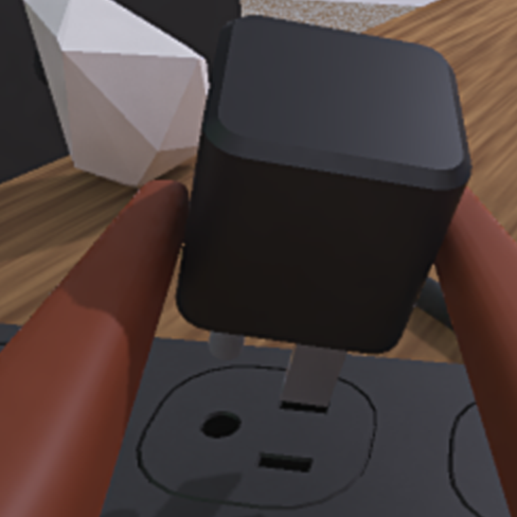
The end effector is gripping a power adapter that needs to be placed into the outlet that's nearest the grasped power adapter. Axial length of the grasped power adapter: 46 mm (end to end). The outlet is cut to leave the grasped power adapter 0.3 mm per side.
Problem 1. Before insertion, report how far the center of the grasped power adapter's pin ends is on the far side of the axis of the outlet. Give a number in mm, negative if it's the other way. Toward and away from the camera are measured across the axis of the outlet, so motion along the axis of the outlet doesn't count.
-2.5

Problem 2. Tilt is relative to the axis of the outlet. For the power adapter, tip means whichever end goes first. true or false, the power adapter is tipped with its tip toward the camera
false

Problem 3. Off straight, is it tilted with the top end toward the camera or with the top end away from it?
Top toward

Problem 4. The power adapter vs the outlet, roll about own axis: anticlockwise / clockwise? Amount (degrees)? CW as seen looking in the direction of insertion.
Anticlockwise, 11.8 degrees

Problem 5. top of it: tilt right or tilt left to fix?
left
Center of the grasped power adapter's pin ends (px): (267, 353)
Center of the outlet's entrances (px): (259, 428)
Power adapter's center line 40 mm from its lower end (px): (329, 132)
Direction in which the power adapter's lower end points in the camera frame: [-0.19, 0.77, 0.61]
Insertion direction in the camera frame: [0.03, 0.96, 0.29]
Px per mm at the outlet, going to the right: 7.0
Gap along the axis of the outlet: 13.7 mm
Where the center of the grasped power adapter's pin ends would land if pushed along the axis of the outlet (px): (272, 439)
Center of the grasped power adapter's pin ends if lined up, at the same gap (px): (254, 344)
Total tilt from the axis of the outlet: 25.2 degrees
